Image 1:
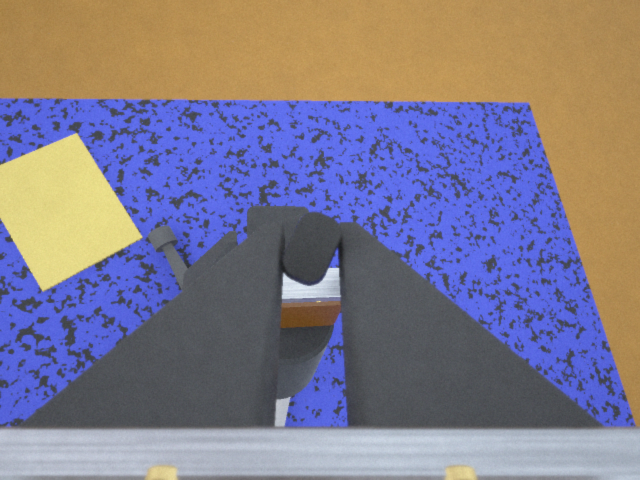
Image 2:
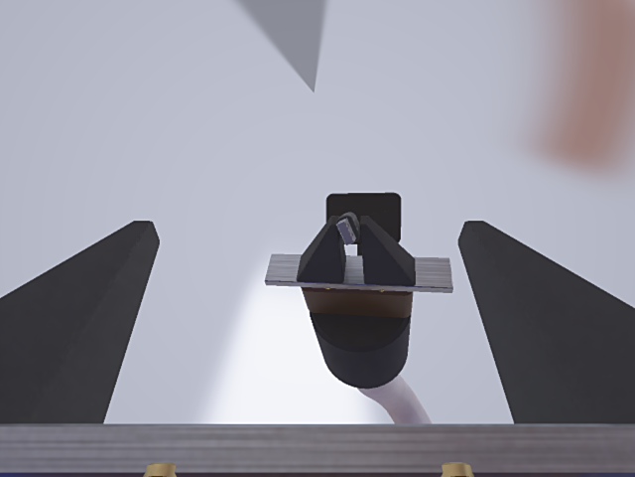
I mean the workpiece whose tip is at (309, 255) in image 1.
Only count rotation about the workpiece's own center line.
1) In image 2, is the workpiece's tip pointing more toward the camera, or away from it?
toward

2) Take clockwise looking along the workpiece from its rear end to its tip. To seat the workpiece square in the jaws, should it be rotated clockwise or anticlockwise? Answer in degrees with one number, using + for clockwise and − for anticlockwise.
-23.7

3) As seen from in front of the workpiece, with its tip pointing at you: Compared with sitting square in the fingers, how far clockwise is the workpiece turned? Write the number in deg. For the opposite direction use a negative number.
-23.7
